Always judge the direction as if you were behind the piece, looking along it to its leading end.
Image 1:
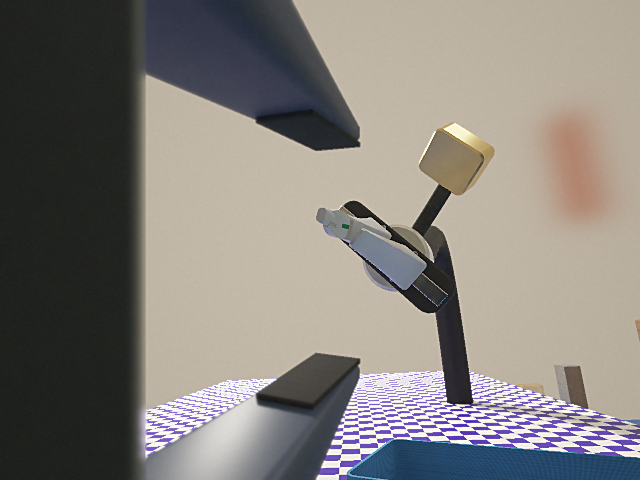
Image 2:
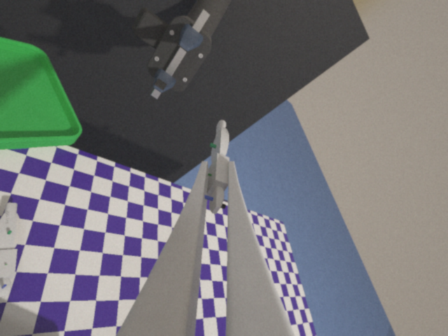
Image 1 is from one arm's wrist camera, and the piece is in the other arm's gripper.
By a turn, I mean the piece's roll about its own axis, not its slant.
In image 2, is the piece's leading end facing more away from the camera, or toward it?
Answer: away
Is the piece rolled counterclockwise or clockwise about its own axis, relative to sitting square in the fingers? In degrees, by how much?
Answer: clockwise, 26.2°
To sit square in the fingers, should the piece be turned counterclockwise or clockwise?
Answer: counterclockwise
